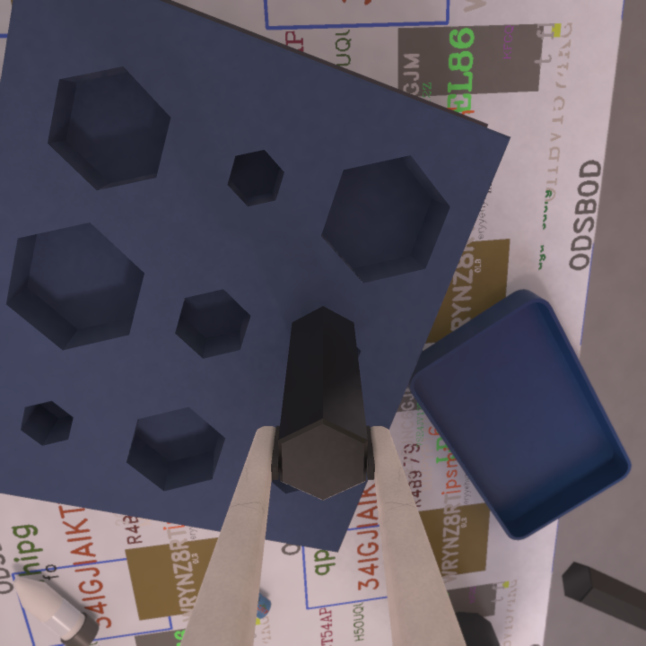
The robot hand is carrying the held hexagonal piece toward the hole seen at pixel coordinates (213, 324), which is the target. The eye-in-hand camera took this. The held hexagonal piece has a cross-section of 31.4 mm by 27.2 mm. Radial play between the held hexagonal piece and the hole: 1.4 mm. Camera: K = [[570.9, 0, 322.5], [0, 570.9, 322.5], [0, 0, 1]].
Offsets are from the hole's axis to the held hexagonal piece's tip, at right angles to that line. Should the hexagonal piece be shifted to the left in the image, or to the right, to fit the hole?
It should be shifted to the left.
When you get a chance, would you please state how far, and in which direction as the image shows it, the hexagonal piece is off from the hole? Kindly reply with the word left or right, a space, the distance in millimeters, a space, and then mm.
right 47.7 mm
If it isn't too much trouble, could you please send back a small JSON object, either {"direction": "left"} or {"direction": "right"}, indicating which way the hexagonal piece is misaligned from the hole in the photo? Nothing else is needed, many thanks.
{"direction": "right"}
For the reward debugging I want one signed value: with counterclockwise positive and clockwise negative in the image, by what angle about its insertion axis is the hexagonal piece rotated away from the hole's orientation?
19°
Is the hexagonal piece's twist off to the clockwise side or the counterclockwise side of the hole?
counterclockwise
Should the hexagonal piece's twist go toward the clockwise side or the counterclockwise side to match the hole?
clockwise
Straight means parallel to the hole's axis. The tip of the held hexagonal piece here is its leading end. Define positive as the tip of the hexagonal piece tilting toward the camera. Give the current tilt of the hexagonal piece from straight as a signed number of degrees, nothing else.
4
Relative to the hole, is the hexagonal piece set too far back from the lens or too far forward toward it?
Too far back from the lens, 9.3 mm.
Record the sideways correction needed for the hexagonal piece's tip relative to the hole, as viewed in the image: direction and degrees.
Left, 8°
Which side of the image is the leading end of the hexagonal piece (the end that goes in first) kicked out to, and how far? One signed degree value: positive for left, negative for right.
-8°
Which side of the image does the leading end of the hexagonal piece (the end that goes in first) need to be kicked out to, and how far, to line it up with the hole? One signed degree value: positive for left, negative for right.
8°
